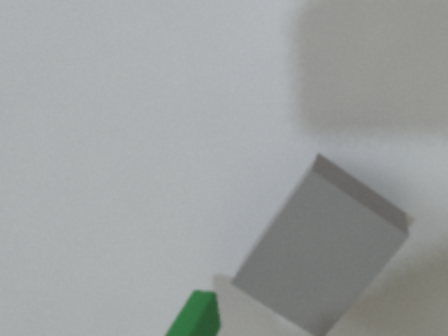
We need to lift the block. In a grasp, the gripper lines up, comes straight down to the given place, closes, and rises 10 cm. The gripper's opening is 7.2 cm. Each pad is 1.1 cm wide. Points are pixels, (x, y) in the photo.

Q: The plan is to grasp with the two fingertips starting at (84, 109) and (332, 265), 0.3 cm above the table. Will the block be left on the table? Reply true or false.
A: true
